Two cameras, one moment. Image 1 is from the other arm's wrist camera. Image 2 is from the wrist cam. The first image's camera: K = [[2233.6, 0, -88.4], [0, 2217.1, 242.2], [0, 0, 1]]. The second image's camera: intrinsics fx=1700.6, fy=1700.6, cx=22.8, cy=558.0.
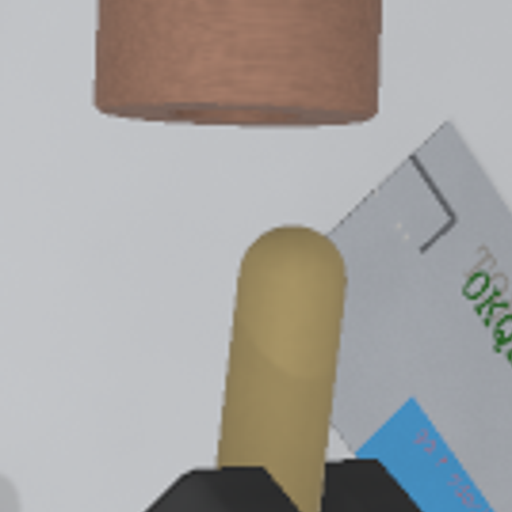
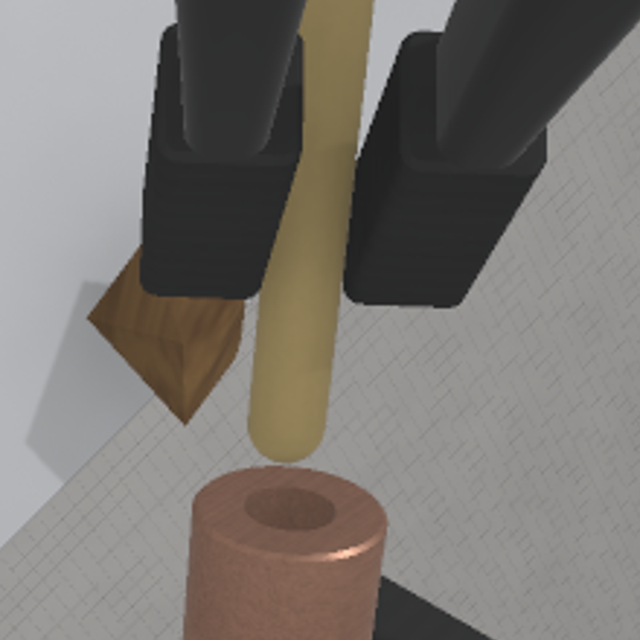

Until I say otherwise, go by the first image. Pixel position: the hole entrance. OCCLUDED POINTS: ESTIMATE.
[234, 115]
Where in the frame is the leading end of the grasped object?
[298, 226]
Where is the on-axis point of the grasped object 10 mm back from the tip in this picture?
[278, 395]
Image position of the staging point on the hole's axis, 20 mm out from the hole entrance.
[221, 453]
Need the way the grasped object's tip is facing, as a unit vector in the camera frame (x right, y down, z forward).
[0.11, -0.99, -0.02]
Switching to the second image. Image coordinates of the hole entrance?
[289, 508]
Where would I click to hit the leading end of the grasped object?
[282, 460]
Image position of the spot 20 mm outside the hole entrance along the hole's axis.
[313, 286]
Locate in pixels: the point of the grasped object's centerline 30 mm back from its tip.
[321, 83]
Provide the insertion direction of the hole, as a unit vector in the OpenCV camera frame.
[-0.01, 0.86, 0.51]
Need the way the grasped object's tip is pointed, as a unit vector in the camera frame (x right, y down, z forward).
[-0.03, 0.90, 0.43]
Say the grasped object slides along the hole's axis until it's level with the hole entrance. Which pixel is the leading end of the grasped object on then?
[275, 528]
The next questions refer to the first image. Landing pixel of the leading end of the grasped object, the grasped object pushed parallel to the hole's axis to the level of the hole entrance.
[302, 116]
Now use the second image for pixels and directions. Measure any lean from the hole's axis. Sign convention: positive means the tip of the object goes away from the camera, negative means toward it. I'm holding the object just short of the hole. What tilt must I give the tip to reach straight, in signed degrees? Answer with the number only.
5
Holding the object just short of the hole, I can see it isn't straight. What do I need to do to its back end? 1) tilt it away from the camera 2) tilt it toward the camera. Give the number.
2
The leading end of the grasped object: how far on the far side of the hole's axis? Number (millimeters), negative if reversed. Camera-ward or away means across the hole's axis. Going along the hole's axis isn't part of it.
-3.8
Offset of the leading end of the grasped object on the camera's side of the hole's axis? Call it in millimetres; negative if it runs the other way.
3.8
